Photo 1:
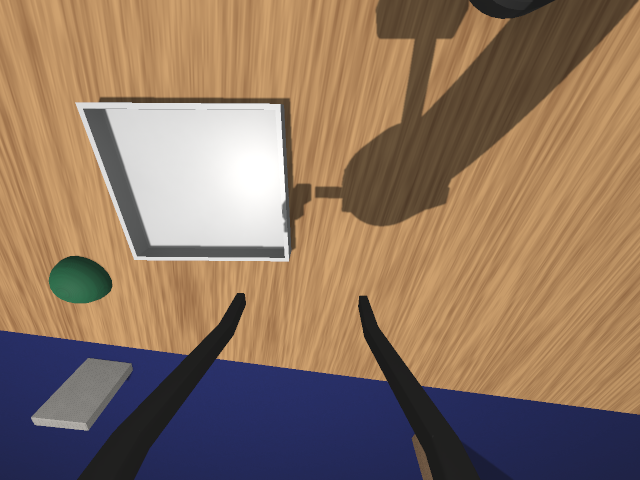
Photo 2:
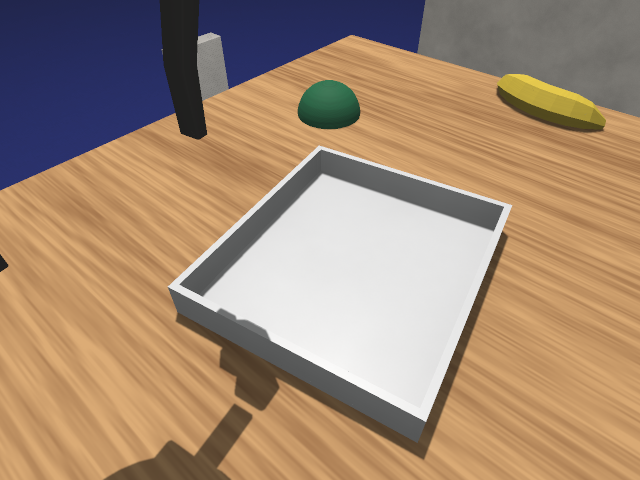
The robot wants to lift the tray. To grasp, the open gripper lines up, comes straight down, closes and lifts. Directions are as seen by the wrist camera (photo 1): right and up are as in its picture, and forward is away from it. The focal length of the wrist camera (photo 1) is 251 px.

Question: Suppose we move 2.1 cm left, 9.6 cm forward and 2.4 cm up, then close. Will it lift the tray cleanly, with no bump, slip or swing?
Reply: No

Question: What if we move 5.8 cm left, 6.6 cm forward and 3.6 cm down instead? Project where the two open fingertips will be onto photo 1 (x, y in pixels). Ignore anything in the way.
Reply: [203, 321] and [284, 322]

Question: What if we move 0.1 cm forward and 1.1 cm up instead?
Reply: [245, 281] and [358, 284]

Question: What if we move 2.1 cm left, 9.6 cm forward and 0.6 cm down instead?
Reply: [253, 283] and [324, 284]

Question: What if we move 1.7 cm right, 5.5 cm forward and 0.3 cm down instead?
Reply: [283, 287] and [368, 289]

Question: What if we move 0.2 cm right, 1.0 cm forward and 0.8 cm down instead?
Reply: [252, 307] and [358, 309]

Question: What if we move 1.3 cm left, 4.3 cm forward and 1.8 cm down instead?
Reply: [245, 308] and [334, 310]

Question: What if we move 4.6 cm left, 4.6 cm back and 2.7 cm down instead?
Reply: [119, 378] and [276, 381]

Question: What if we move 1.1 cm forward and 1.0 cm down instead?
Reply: [250, 309] and [356, 312]
